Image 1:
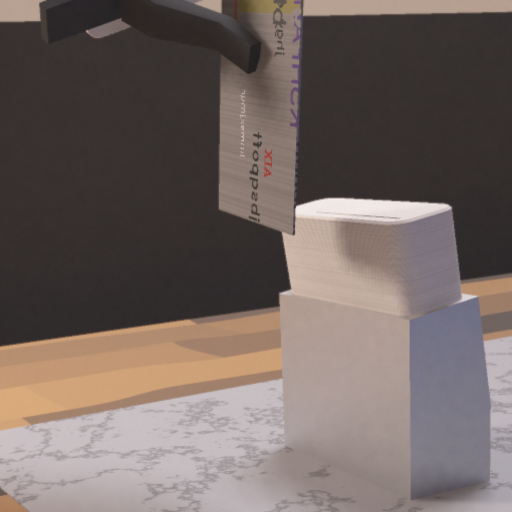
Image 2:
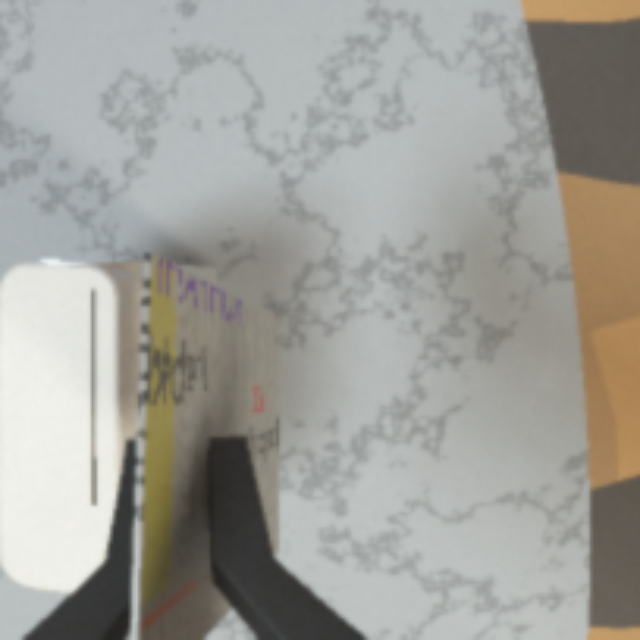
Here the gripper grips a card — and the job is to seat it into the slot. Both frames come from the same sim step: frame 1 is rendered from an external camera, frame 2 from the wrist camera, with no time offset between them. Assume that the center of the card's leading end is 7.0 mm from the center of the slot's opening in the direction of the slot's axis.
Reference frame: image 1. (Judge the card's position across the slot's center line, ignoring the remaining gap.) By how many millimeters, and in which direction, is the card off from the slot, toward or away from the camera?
16 mm toward the camera
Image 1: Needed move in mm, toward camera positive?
-16 mm
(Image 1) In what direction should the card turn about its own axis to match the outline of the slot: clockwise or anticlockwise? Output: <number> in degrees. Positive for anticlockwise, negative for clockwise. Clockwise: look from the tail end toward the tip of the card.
0
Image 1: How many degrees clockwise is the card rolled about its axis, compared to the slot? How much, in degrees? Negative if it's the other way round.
0
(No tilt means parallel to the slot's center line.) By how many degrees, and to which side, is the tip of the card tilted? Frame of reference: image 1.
11° to the left
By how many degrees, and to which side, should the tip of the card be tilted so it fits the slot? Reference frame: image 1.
11° to the right
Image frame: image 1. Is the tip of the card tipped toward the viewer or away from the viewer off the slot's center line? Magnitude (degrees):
Away, 2 degrees
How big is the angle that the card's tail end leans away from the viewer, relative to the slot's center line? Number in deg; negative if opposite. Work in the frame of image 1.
-2
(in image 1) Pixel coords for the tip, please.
(254, 221)
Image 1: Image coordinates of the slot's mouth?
(355, 215)
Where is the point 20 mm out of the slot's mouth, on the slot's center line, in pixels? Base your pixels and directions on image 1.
(348, 164)
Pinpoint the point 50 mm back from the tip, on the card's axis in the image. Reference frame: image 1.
(257, 86)
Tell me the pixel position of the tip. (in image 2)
(277, 436)
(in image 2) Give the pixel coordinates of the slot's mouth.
(93, 399)
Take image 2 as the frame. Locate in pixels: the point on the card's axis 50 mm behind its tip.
(221, 460)
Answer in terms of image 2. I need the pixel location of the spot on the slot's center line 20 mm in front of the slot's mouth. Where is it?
(67, 412)
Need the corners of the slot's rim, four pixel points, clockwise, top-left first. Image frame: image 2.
(90, 292), (95, 292), (97, 502), (91, 502)
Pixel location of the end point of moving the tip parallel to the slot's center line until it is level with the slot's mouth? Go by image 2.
(277, 430)
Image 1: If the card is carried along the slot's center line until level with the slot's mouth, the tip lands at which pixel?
(257, 239)
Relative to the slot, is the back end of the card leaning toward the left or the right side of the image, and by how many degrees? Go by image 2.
Toward the left side, 8 degrees
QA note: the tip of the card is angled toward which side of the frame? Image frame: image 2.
Right
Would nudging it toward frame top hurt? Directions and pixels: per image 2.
No
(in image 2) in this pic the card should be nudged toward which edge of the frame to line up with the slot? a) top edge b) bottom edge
a
